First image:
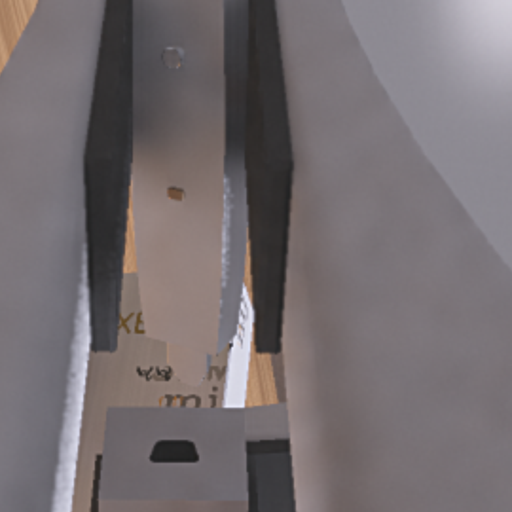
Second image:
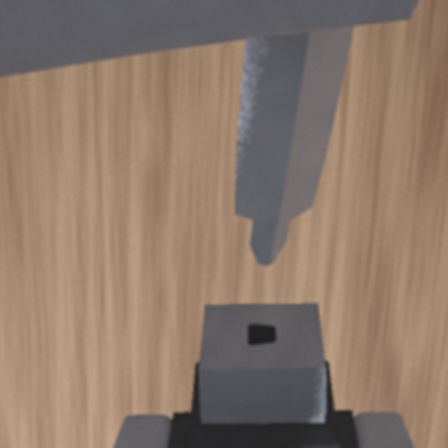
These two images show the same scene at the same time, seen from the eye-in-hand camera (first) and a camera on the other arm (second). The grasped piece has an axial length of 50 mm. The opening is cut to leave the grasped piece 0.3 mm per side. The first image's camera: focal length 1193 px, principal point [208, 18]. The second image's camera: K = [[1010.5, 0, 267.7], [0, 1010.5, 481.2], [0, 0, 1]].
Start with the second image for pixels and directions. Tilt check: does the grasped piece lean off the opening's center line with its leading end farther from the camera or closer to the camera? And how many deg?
1° closer
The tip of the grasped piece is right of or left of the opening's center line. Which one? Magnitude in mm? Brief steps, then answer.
Leading end at [266, 262], opening at [261, 334]
Gap along the axis ≈ 8.6 mm
Pushed straight in, it lands at [266, 341]
Its miss has a component of 4.9 px right
Scale that way ≈ 9.74 px/mm
Offset = 4.9 / 9.74 = 0.5 mm
=> 0.5 mm right
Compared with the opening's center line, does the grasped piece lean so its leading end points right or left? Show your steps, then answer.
Leading end at [266, 262]
20 mm back along its center line: [299, 44]
If it were straight, that would be at [264, 42]
The difference has a component of 35.3 px right
At about 11.67 px/mm, that's 35.3 / 11.67 = 3.0 mm
Its back end leans asin(3.0 / 20) = 9° that way, so its leading end points left
=> Left
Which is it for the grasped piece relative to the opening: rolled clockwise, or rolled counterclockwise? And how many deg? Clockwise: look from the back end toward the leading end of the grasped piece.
28° clockwise
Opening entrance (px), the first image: [174, 451]
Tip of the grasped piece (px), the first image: [191, 382]
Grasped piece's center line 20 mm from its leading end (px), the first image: [191, 195]
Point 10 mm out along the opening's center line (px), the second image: [260, 242]
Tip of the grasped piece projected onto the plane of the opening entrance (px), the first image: [191, 447]
